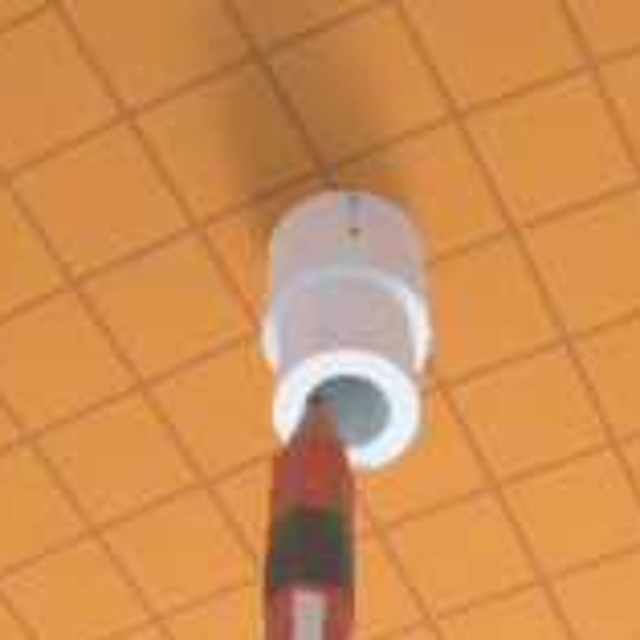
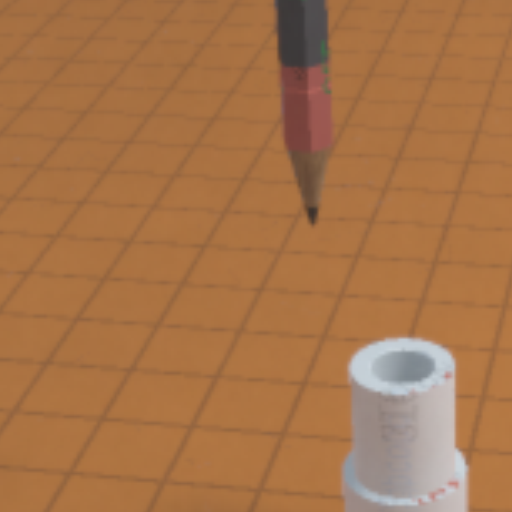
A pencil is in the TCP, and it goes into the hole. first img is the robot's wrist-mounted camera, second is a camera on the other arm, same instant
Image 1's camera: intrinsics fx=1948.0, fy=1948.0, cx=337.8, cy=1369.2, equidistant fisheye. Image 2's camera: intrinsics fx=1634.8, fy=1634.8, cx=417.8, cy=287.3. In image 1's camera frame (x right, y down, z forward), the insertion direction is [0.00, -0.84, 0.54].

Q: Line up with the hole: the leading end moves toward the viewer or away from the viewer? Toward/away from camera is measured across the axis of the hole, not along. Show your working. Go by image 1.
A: Image 1: leading end at x=316, y=398, hole at x=346, y=412
Image 2: leading end at x=312, y=224, hole at x=402, y=365
Let g be the gap along the axis, d the offset away from image 1's camera, and s the offset to the right in image 1
s ≈ -3.5 mm
In image 1 it looks -1.6 mm out along the axis: 0.49 g + 0.87 d + 0.01 s = -1.6
In image 2 it looks 23.9 mm out along the axis: 0.85 g - 0.32 d + 0.42 s = 23.9
Solving: g = 24.1 mm, d = -15.4 mm
=> away
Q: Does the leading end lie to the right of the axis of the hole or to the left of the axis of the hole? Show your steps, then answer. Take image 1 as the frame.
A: Leading end at x=316, y=398, hole at x=346, y=412
Gap along the axis ≈ 24.1 mm
Pushed straight in, it lands at x=318, y=304
Its miss has a component of 29.0 px to the left
Scale that way ≈ 8.3 px/mm
Offset = 29.0 / 8.3 = 3.5 mm
=> left
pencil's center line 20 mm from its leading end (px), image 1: x=312, y=490
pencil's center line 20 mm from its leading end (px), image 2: x=306, y=113
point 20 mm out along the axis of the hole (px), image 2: x=400, y=262
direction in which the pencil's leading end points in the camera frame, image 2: [0.02, 0.87, 0.50]
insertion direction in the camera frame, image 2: [0.01, 0.87, 0.49]
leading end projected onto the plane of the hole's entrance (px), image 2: x=319, y=347
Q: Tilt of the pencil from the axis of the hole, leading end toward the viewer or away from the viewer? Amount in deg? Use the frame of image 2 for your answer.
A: 0°
